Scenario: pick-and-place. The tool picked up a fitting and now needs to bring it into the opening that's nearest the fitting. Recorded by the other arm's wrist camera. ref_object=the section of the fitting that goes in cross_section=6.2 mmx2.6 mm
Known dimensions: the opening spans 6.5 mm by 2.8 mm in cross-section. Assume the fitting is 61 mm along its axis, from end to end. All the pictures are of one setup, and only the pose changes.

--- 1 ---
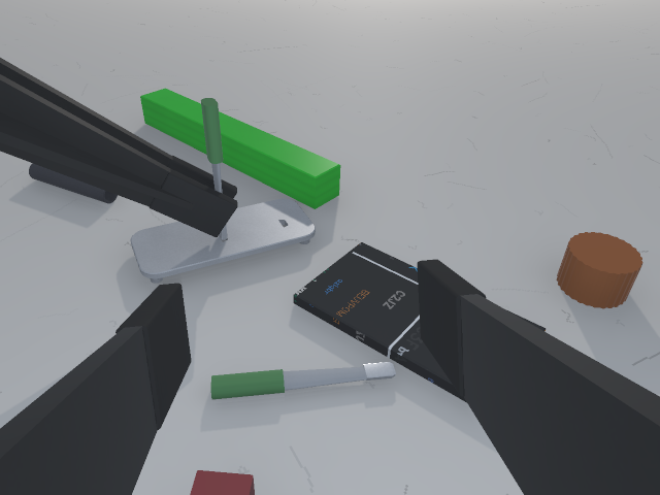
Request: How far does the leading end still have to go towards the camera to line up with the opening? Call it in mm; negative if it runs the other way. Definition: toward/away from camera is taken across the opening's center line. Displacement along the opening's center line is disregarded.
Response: 0.0
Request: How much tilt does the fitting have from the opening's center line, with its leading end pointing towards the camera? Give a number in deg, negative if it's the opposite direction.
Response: 0.0
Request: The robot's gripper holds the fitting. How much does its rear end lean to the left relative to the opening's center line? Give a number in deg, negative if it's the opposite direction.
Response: 0.0
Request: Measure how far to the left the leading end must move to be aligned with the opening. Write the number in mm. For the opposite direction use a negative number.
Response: 0.0
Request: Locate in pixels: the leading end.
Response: x=223, y=237

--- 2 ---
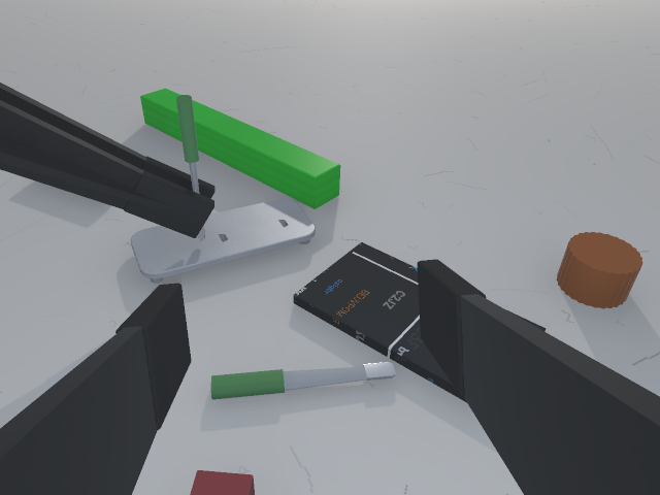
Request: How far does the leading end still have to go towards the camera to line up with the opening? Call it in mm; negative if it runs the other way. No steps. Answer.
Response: -2.4
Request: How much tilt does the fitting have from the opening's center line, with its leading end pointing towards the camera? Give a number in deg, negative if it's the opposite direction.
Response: 0.0
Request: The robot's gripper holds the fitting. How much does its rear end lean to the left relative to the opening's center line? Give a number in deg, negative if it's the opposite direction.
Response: 0.0
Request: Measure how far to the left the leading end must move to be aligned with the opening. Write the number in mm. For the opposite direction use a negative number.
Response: -8.8
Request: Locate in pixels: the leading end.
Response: x=202, y=237

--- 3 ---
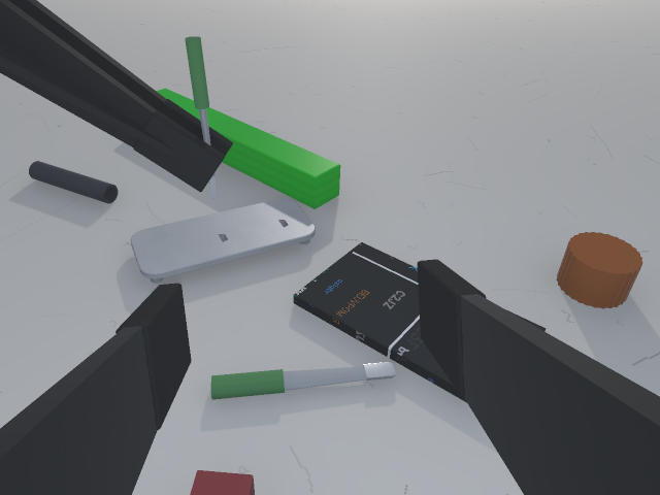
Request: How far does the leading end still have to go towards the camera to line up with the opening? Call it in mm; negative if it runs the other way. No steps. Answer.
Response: -2.7
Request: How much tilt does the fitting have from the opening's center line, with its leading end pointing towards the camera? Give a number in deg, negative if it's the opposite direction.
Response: 3.2
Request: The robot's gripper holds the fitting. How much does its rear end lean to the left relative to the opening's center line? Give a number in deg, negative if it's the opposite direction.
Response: 1.5
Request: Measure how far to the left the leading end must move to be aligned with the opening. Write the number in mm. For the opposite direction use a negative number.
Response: -1.7
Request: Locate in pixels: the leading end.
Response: x=214, y=196

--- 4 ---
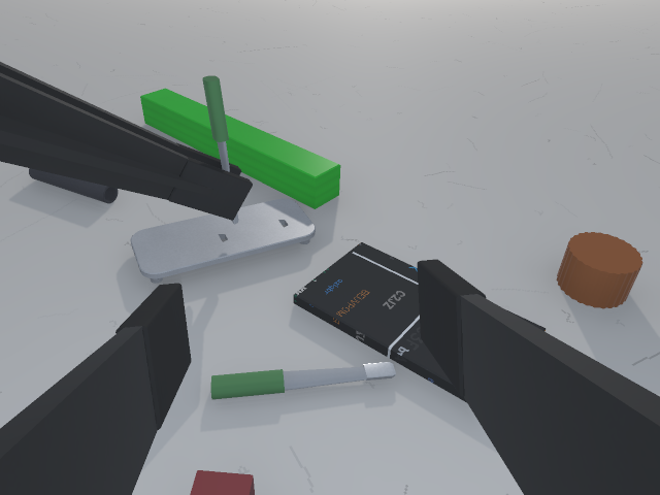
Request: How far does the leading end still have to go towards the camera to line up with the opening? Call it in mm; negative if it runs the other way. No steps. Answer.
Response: 1.3
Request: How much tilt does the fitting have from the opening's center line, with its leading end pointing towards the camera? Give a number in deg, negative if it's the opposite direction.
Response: 4.9
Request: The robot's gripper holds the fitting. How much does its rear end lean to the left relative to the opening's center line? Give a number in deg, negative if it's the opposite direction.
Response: 3.8
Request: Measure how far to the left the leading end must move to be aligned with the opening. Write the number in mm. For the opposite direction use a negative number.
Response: 5.4
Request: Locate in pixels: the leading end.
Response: x=234, y=221
